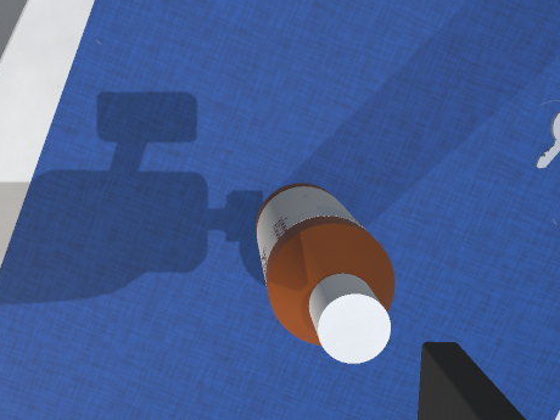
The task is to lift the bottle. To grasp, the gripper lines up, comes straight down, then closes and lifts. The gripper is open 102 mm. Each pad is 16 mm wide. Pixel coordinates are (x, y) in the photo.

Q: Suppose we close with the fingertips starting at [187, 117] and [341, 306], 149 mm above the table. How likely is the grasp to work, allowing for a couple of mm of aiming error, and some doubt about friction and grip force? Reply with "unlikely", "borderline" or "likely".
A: unlikely
